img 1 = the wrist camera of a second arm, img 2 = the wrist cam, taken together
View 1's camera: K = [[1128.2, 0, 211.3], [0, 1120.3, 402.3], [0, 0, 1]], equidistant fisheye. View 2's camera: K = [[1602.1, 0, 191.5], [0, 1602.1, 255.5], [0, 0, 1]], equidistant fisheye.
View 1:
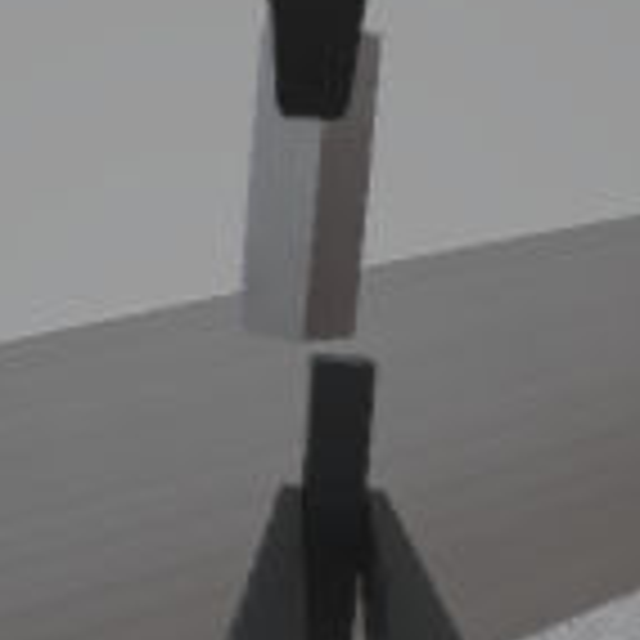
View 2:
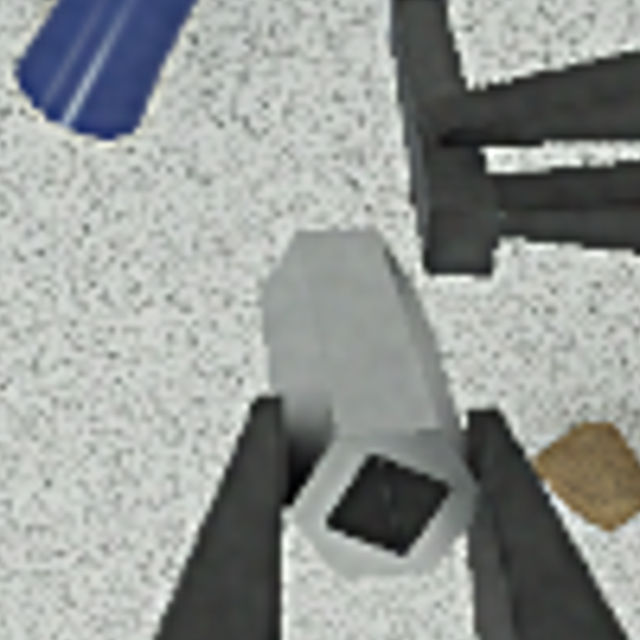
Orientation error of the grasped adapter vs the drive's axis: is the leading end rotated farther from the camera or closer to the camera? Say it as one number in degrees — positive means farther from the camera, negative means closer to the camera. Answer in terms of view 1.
5
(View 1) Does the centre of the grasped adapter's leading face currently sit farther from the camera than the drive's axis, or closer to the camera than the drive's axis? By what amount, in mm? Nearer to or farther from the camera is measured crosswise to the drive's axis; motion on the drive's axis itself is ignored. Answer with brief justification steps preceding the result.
View 1: leading end at (294, 330), drive at (342, 359)
View 2: leading end at (337, 290), drive at (461, 243)
Let g be the gap along the axis, d the offset away from view 1's camera, and s the offset to the right in view 1
s ≈ -5.2 mm
In view 1 it looks 2.8 mm out along the axis: 0.99 g + 0.13 d = 2.8
In view 2 it looks -11.3 mm across the axis (right is positive): -0.94 d + 0.34 s = -11.3
Solving: g = 1.5 mm, d = 10.1 mm
So: Farther, 10.1 mm
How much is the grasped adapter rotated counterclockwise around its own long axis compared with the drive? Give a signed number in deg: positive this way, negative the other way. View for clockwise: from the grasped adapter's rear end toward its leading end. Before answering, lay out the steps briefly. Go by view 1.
Across its leading end, its midline runs from (241, 321) to (349, 339)
Matched to the drive, that would run from (235, 325) to (353, 335)
So it's rolled about 25° clockwise
So: -25
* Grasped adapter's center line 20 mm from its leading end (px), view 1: (310, 148)
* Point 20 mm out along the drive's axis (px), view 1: (354, 160)
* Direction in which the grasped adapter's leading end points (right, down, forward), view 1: [-0.07, 0.96, 0.26]
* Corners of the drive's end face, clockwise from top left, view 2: (429, 207), (502, 212), (493, 278), (421, 273)
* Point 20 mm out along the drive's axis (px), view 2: (483, 361)
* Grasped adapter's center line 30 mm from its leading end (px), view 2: (382, 483)
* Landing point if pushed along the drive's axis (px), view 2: (336, 282)
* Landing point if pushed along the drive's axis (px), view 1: (293, 344)
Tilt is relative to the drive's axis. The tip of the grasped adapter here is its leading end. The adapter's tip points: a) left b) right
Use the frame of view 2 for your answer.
a
